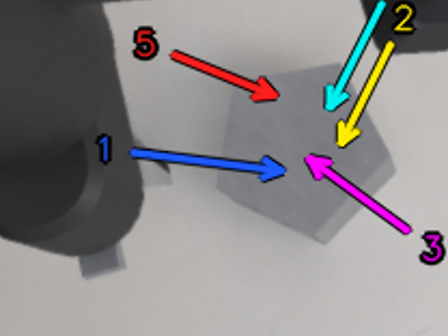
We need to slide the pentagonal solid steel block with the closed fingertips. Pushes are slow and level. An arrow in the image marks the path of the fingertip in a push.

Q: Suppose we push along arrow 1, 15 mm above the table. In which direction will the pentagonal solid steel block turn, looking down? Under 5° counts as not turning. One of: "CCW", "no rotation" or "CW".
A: CCW
